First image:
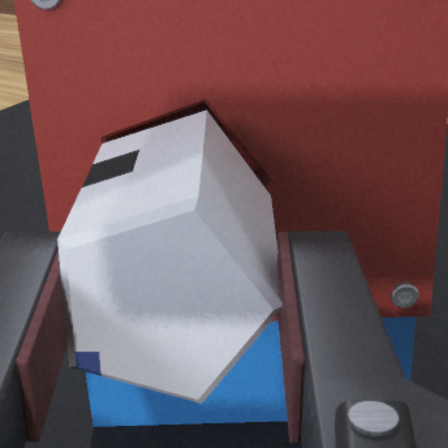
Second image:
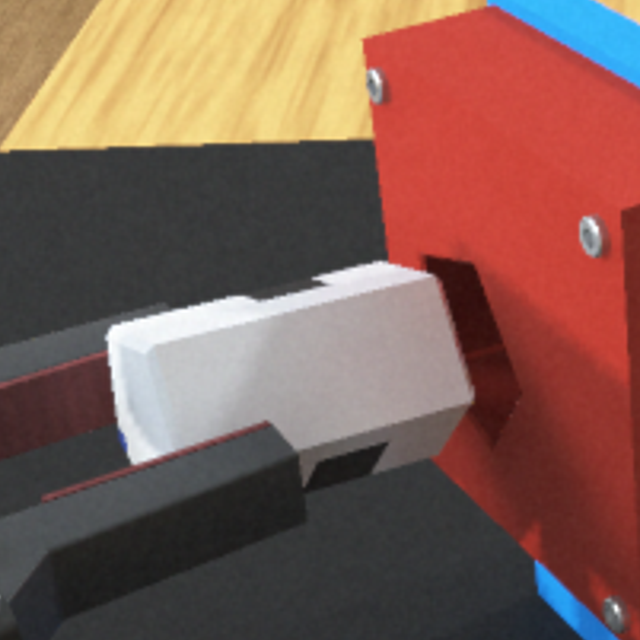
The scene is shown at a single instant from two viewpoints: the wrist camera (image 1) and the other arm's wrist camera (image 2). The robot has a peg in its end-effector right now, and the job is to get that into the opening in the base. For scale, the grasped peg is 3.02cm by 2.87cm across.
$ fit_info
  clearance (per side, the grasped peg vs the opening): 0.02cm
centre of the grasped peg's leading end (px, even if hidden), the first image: (179, 193)
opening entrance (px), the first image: (181, 186)
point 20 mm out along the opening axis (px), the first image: (175, 234)
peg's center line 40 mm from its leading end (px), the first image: (164, 295)
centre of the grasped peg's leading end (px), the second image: (428, 351)
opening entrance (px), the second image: (466, 345)
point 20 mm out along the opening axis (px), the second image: (345, 386)
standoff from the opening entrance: 6.3 mm
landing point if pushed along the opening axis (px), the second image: (466, 338)
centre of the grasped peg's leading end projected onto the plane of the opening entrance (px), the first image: (181, 179)
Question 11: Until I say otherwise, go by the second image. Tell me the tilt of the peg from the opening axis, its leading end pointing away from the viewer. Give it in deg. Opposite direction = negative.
2.1
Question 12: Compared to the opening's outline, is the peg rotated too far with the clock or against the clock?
with
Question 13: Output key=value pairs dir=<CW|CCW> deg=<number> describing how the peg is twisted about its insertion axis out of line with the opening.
dir=CW deg=2.2
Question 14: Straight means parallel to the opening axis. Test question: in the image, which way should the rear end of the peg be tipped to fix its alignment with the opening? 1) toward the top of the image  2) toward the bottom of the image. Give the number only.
2
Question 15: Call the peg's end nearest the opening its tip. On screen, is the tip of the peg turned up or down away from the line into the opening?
down
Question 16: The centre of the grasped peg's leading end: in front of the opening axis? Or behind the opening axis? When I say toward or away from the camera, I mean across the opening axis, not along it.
in front
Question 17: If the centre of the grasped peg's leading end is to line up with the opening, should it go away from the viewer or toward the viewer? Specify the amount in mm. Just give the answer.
away, 0.7 mm
